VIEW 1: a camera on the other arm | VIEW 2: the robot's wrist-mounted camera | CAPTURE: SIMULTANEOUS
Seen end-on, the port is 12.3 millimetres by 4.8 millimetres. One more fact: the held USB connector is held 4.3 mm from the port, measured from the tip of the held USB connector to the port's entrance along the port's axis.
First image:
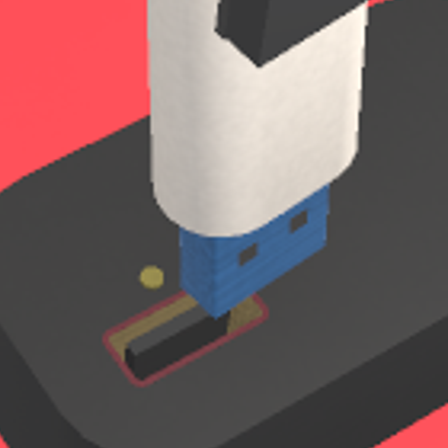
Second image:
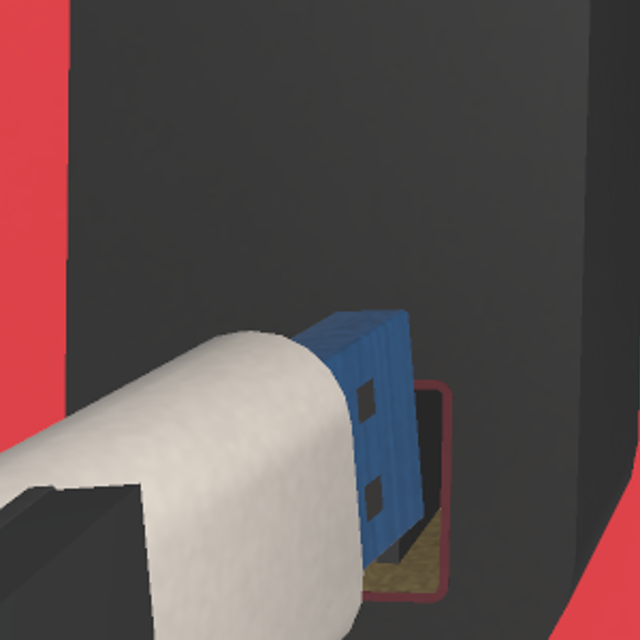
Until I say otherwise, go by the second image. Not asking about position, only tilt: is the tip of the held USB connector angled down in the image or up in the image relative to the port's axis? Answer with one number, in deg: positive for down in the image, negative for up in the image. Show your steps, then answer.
Tip at (380, 413)
20 mm back along its center line: (175, 564)
If it were straight, that would be at (237, 567)
The difference has a component of 2.4 px up in the image
At about 21.26 px/mm, that's 2.4 / 21.26 = 0.1 mm
Its tail end leans asin(0.1 / 20) = 0° that way
So: 0

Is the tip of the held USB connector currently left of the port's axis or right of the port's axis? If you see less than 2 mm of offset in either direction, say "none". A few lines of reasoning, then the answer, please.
Tip at (380, 413), port at (400, 490)
Gap along the axis ≈ 4.3 mm
Pushed straight in, it lands at (404, 388)
Its miss has a component of 6.0 px right
Scale that way ≈ 17.09 px/mm
Offset = 6.0 / 17.09 = 0.4 mm
So: none

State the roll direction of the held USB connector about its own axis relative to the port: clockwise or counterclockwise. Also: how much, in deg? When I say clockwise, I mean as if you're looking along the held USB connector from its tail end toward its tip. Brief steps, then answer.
Across its tip, its midline runs from (372, 309) to (388, 517)
Matched to the port, that would run from (382, 309) to (378, 517)
So it's rolled about 6° counterclockwise
So: counterclockwise, 6 deg

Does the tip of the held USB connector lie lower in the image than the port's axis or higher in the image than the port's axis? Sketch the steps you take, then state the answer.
Tip at (380, 413), port at (400, 490)
Gap along the axis ≈ 4.3 mm
Pushed straight in, it lands at (404, 388)
Its miss has a component of 102.1 px up in the image
Scale that way ≈ 16.63 px/mm
Offset = 102.1 / 16.63 = 6.1 mm
So: higher

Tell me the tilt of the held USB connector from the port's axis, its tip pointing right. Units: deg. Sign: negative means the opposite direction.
8
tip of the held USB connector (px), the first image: (253, 266)
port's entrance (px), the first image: (186, 326)
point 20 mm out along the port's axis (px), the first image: (205, 188)
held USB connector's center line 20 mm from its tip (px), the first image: (257, 95)
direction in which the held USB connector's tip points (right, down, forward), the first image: [0.02, 0.69, 0.72]
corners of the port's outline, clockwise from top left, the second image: (361, 386), (443, 389), (438, 593), (357, 591)
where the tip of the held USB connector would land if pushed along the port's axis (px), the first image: (248, 293)
